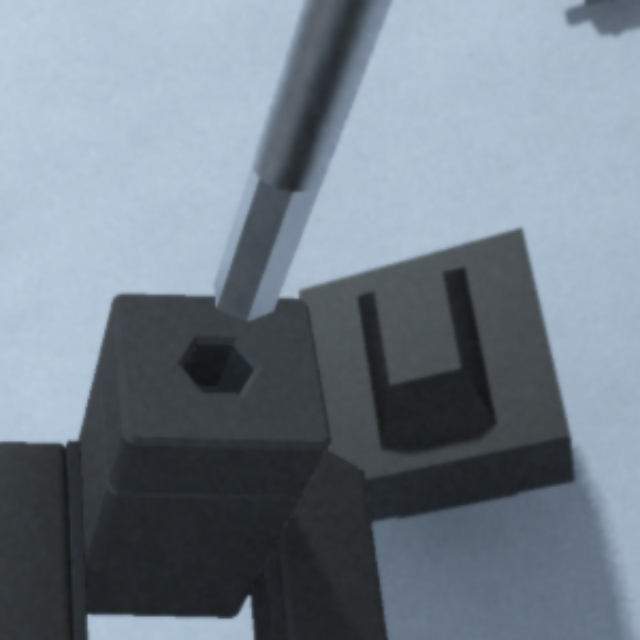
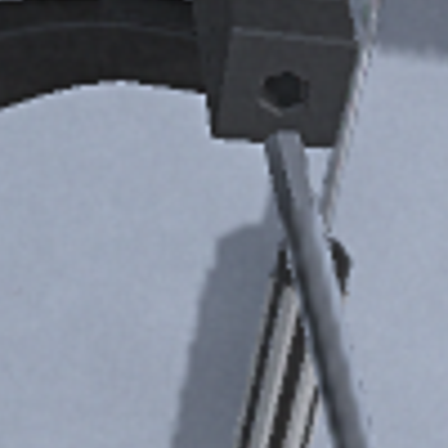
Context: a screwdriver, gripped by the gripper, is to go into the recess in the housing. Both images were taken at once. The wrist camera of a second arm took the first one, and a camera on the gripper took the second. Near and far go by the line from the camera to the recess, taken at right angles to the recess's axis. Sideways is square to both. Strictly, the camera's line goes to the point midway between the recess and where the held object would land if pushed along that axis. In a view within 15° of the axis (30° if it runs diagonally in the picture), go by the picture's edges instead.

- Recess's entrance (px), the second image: [283, 93]
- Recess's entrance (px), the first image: [219, 365]
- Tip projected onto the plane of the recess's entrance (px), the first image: [213, 377]
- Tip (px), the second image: [283, 143]

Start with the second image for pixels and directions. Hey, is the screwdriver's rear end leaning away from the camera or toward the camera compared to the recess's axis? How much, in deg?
1° away
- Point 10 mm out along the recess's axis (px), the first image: [260, 257]
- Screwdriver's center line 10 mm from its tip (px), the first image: [289, 166]
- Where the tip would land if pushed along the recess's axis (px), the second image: [273, 88]
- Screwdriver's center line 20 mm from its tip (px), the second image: [321, 305]

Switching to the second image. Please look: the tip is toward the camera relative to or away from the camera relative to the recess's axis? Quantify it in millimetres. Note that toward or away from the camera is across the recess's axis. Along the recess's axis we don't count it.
0.8 mm toward

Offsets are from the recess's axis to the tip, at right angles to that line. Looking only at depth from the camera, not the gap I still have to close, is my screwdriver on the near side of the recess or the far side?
It's on the near side.
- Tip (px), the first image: [242, 300]

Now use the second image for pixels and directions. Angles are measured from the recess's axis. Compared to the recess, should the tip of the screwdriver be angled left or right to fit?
Right.

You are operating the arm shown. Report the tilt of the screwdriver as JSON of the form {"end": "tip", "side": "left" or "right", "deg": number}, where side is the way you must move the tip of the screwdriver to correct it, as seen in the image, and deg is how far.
{"end": "tip", "side": "right", "deg": 3}

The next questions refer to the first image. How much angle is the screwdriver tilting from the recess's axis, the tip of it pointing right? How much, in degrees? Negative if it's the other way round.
+1
